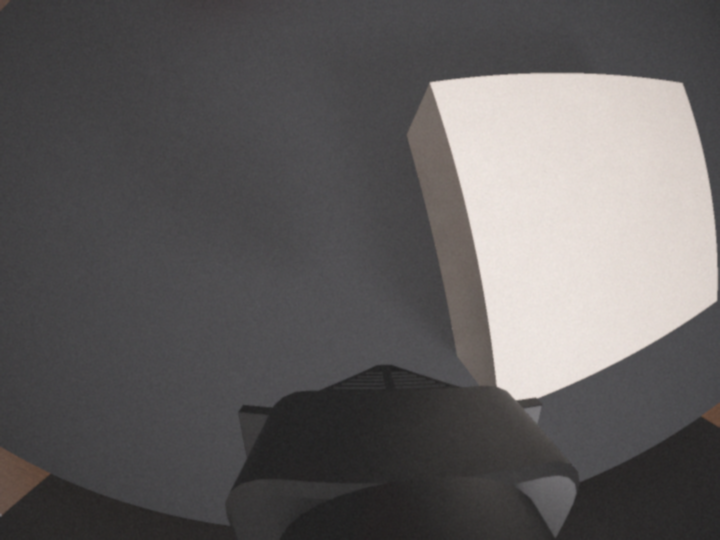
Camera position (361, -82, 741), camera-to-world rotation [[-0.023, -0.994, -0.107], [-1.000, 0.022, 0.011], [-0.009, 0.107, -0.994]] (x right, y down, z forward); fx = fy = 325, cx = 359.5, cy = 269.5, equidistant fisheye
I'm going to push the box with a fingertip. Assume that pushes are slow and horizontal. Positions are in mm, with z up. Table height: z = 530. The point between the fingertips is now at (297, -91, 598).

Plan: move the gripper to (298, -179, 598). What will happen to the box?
It slides, and turns counterclockwise by about 15° (seen from above).

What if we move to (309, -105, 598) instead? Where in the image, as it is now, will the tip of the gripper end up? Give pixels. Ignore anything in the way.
(414, 347)
